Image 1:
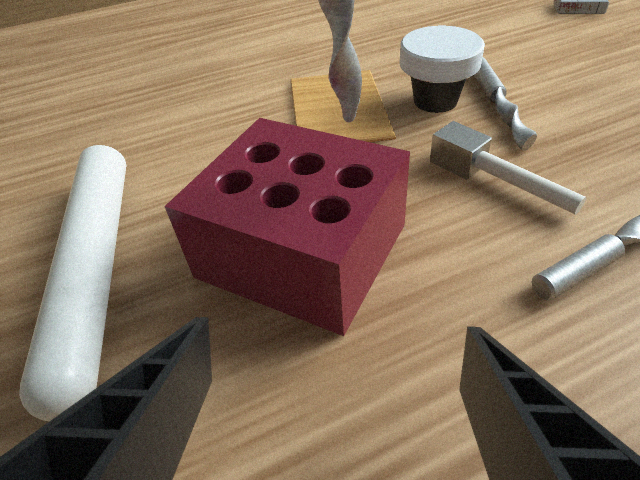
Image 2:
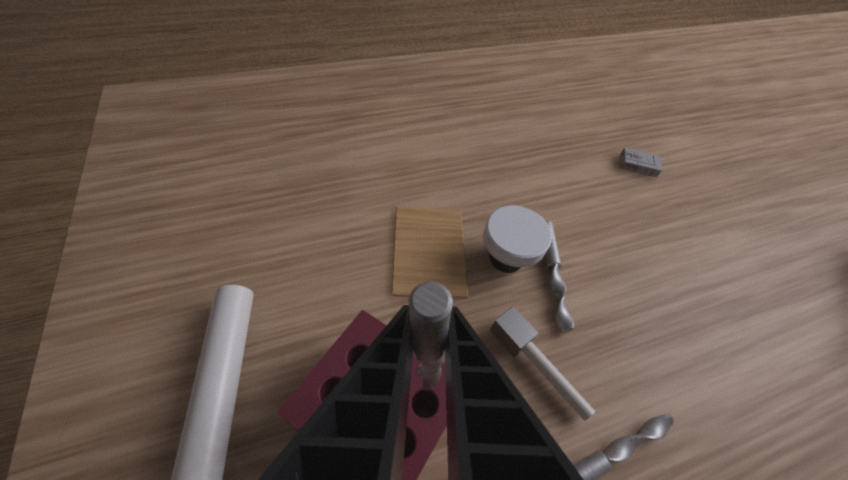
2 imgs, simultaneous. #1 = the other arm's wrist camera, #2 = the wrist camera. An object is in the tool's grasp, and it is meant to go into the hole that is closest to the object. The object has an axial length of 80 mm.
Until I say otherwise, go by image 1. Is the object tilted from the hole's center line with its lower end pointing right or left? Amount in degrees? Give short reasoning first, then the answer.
Lower end at (349, 113)
30 mm back along its center line: (337, 15)
If it were straight, that would be at (345, 10)
The difference has a component of 8.0 px left
At about 3.86 px/mm, that's 8.0 / 3.86 = 2.1 mm
Its tail end leans asin(2.1 / 30) = 4° that way, so its lower end points right
Final answer: 4 deg right

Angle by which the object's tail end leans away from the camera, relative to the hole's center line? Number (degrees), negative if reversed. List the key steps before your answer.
Lower end at (349, 113)
30 mm back along its center line: (337, 15)
If it were straight, that would be at (345, 10)
The difference has a component of 3.7 px towards the camera
At about 1.45 px/mm, that's 3.7 / 1.45 = 2.6 mm
Its tail end leans asin(2.6 / 30) = 5° that way, so its lower end points away from the camera
Final answer: -5

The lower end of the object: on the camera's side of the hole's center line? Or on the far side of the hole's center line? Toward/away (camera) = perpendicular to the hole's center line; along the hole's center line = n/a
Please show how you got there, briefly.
Image 1: lower end at (349, 113), hole at (353, 175)
Image 2: lower end at (428, 378), hole at (424, 403)
Let g be the gap along the axis, d the offset away from image 1's camera, and s the offset to the right in image 1
s ≈ -0.9 mm
In image 1 it looks 19.0 mm out along the axis: 0.79 g + 0.61 d = 19.0
In image 2 it looks 9.0 mm out along the axis: 0.23 g + 0.95 d + 0.21 s = 9.0
Solving: g = 20.4 mm, d = 4.7 mm
Final answer: far side

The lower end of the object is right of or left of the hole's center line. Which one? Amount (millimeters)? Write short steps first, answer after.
Lower end at (349, 113), hole at (353, 175)
Gap along the axis ≈ 20.3 mm
Pushed straight in, it lands at (351, 166)
Its miss has a component of 2.6 px left
Scale that way ≈ 3.01 px/mm
Offset = 2.6 / 3.01 = 0.9 mm
Final answer: 0.9 mm left
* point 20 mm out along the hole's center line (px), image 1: (352, 122)
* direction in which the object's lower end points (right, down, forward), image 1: [0.13, 0.64, 0.76]
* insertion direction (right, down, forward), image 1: [0.06, 0.70, 0.71]
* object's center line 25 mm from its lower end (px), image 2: (428, 362)
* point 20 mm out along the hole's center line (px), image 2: (428, 391)
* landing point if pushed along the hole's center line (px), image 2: (424, 391)

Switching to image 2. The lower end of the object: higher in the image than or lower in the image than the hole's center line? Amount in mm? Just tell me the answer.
4.9 mm higher

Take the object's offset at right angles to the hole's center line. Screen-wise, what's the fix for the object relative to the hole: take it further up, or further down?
Take it further down on the screen.
